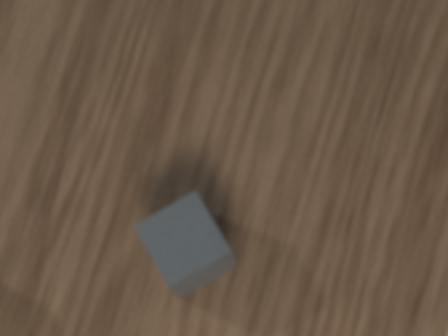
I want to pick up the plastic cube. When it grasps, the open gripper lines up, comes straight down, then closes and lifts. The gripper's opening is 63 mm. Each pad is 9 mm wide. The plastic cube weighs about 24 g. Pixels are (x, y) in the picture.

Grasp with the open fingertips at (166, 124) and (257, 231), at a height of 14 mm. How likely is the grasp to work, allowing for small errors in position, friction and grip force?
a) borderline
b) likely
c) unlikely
c
